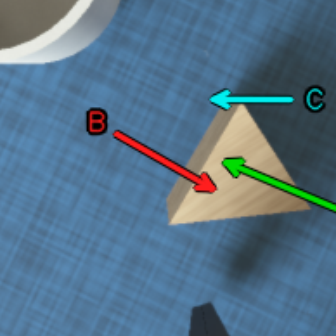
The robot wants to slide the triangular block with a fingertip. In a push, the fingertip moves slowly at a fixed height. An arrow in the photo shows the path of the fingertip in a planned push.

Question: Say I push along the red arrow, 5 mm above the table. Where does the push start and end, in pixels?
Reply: From [116, 134] to [212, 188]

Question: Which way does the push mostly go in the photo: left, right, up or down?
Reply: right

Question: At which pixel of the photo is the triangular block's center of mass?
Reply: [232, 168]

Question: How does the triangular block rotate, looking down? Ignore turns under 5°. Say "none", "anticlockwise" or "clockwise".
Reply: anticlockwise
